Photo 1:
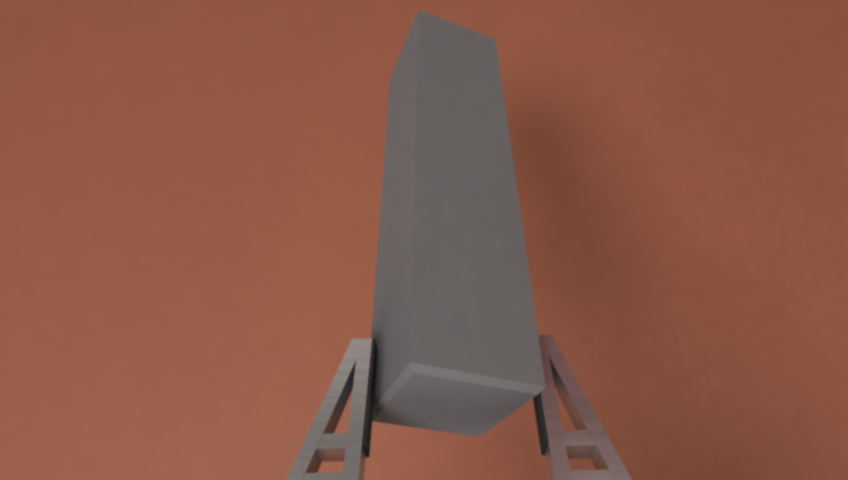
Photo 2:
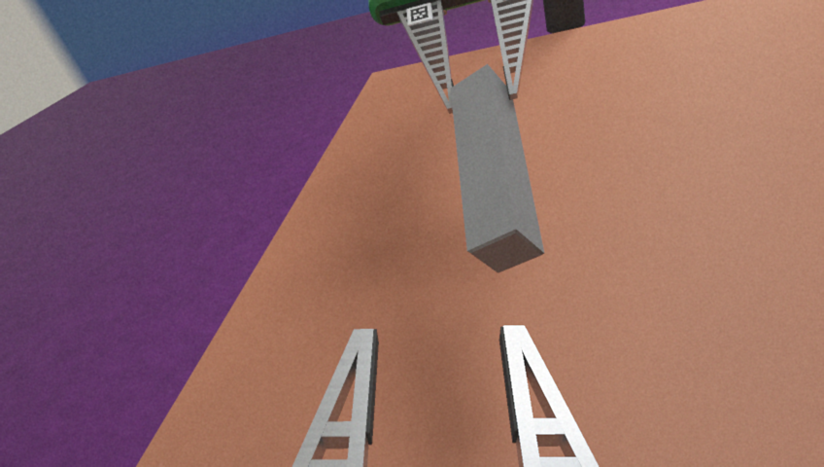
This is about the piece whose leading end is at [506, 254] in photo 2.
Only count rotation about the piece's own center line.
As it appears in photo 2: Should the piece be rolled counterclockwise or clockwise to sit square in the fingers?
Clockwise
